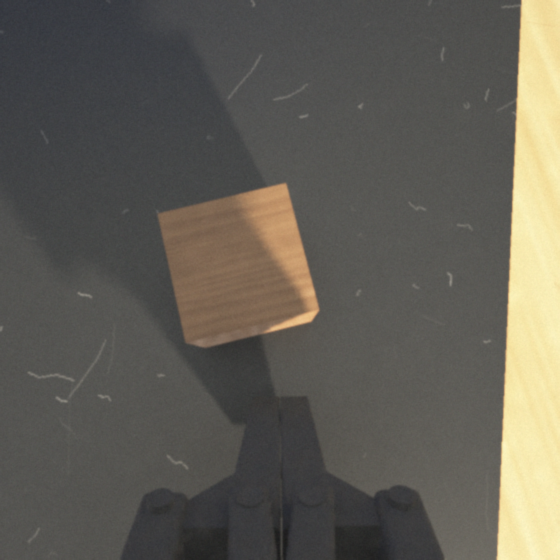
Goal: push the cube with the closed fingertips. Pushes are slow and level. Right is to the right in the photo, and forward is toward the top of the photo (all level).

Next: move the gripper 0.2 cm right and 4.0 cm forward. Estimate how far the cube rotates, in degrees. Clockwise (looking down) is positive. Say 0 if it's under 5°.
-34
